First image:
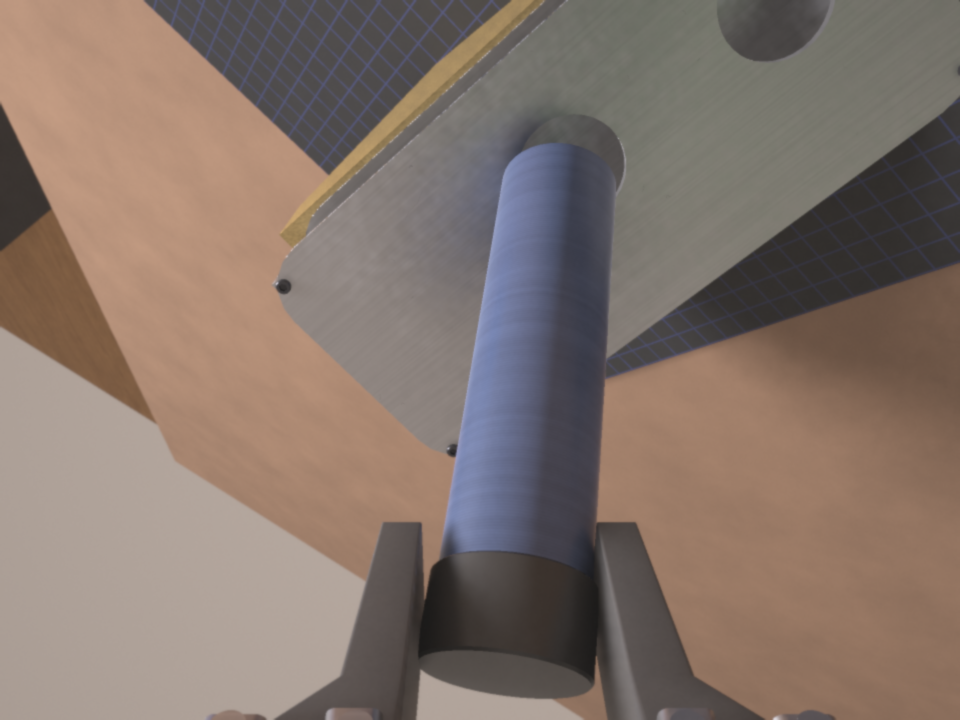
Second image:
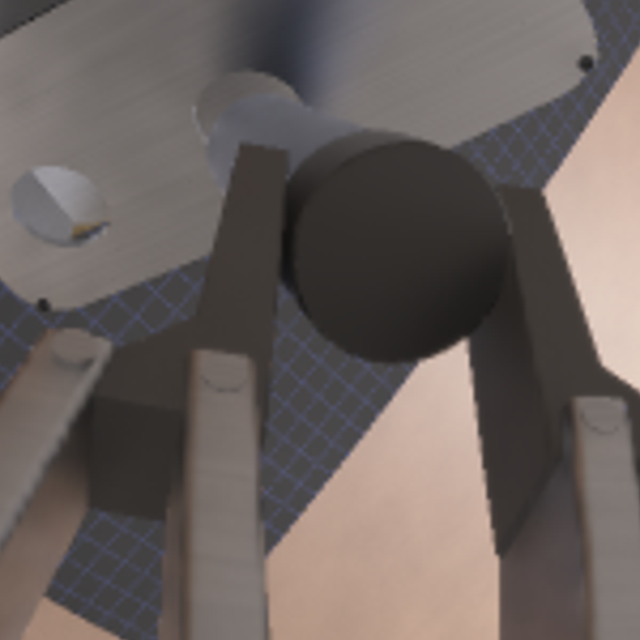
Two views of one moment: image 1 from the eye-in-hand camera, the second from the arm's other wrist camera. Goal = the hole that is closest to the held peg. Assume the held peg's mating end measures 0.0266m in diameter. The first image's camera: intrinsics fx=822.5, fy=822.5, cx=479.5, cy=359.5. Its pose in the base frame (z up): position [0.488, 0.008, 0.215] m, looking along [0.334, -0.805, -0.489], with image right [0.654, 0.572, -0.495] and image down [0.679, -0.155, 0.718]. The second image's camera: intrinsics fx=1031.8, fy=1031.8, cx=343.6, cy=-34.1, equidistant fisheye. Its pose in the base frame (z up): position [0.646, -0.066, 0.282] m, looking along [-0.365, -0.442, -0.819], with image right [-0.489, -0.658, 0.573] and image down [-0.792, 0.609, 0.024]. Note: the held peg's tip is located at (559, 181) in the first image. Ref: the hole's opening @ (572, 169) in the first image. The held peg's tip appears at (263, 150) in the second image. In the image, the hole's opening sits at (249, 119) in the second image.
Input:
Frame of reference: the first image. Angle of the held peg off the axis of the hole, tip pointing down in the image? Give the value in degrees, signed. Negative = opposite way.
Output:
-30
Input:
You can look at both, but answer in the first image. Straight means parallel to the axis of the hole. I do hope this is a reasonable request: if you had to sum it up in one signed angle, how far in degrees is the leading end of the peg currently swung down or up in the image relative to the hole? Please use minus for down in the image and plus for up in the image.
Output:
+30°
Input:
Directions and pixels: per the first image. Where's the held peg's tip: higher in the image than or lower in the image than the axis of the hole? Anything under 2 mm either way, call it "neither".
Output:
neither
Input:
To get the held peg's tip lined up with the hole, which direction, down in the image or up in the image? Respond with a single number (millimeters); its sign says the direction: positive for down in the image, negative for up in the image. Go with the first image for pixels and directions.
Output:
0
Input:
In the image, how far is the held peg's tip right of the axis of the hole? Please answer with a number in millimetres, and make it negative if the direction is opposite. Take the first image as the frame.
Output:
-4
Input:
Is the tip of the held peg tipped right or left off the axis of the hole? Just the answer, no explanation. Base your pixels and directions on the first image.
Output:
right
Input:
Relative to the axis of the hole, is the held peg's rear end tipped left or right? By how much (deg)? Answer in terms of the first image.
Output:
left, 8°
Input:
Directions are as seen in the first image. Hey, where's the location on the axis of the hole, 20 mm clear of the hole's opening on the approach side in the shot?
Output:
(580, 190)
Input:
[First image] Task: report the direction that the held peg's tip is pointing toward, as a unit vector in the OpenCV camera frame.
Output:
[0.13, -0.82, 0.55]
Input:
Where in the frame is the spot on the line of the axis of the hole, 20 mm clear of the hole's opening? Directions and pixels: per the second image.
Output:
(243, 167)
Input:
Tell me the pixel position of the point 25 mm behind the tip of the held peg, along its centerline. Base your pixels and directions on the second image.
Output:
(282, 165)
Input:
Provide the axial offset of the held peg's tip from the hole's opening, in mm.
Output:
12 mm
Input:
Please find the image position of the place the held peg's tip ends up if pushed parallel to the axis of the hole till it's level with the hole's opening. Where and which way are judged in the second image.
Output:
(266, 122)
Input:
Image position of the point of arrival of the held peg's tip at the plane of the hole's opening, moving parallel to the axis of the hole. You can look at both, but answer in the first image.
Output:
(555, 169)
